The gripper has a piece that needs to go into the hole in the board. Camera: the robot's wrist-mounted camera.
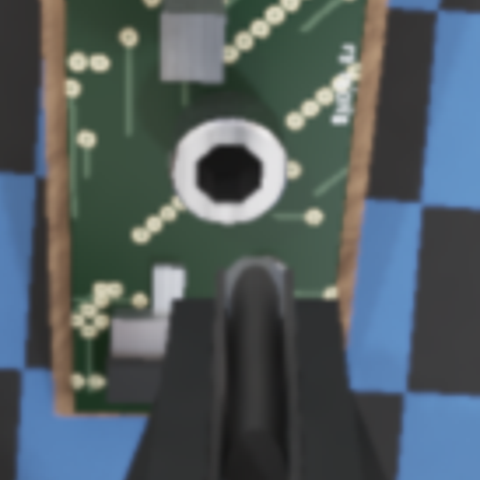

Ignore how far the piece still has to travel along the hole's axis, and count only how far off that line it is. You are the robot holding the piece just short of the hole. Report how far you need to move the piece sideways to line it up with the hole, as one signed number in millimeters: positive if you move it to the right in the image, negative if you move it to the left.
-2 mm

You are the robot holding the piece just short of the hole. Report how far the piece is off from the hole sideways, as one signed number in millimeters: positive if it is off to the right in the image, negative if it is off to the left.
+2 mm

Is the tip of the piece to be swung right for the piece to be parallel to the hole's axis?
no

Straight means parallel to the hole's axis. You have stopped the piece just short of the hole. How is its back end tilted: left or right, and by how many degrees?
Left, 3°

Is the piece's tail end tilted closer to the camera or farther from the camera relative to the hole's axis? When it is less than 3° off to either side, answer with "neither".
neither

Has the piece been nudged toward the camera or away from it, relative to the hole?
Away from it

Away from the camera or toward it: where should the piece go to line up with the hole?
Toward it
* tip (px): [255, 279]
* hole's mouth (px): [229, 174]
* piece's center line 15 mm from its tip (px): [255, 368]
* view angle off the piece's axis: 33°
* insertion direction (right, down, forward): [-0.05, -0.53, 0.85]
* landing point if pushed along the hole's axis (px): [248, 193]
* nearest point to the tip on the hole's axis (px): [234, 259]
